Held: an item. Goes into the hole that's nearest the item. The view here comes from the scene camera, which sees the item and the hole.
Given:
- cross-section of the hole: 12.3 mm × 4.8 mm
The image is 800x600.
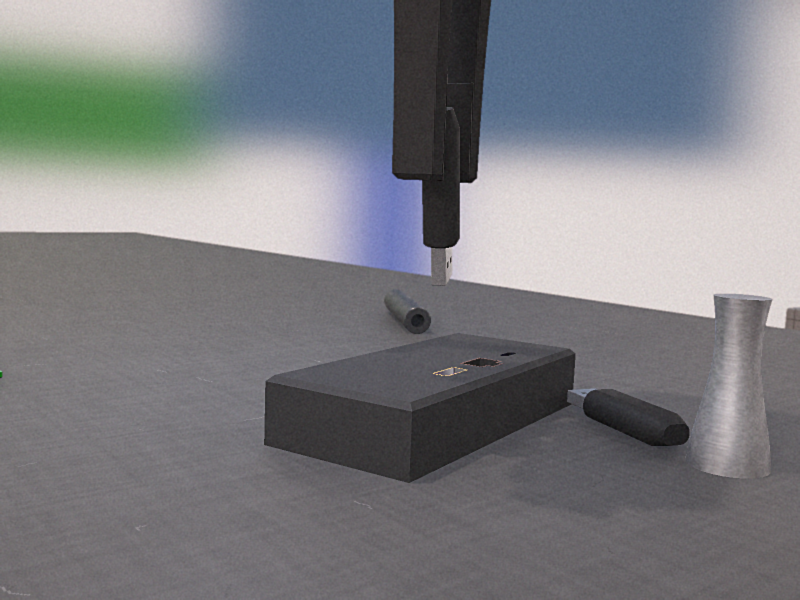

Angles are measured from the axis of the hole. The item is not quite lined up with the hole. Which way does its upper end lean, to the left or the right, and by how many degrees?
To the left, 3°

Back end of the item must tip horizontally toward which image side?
Right

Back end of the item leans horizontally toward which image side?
Left

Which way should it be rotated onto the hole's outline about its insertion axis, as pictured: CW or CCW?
CW

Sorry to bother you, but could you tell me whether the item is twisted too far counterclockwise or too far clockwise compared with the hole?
Counterclockwise

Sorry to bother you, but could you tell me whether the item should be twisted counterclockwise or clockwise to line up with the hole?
Clockwise

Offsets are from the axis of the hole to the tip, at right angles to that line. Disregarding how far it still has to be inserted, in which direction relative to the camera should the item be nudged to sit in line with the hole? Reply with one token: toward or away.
toward

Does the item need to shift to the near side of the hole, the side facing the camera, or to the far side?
near

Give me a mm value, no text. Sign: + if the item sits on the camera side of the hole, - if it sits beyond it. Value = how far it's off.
-2.5

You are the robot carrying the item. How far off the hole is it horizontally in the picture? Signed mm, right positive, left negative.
-3.9 mm

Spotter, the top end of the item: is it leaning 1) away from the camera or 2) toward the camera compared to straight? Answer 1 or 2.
2

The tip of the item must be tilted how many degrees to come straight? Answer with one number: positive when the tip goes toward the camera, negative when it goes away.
+13°

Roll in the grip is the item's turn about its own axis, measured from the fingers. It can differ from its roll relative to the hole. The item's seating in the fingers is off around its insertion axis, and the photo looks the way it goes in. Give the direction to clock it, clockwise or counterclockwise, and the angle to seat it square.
clockwise, 16°
